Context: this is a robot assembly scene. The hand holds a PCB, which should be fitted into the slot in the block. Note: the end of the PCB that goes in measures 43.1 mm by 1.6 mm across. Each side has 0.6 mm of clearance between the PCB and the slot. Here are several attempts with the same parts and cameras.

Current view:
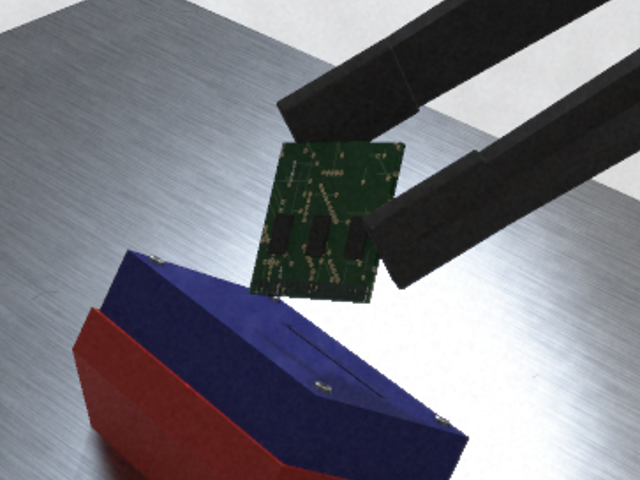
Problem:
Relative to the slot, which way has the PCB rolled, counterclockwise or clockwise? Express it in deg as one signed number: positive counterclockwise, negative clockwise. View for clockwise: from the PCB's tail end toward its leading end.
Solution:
-0.9
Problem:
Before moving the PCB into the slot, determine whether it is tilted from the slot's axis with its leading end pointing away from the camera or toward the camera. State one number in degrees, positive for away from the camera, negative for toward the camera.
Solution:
-15.5
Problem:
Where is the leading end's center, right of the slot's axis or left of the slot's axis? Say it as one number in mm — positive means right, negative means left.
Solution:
-12.3

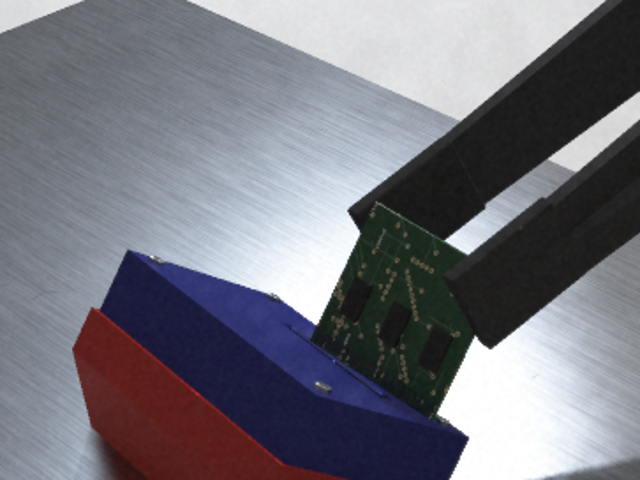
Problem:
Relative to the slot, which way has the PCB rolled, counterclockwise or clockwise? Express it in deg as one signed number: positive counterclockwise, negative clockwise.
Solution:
10.0
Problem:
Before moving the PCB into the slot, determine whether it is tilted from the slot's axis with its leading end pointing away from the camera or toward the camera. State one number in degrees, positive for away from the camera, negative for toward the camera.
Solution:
0.0
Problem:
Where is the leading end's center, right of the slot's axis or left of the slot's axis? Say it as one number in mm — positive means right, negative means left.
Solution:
9.6

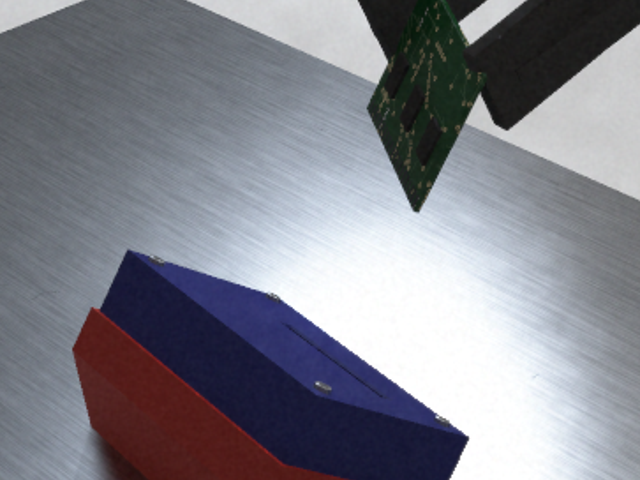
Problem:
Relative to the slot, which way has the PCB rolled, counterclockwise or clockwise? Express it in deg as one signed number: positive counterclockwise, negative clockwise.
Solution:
-12.1
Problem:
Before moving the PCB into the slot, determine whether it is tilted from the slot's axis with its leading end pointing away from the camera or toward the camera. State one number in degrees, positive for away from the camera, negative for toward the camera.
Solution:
21.9
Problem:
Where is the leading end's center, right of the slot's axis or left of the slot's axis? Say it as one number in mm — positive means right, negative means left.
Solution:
-8.5
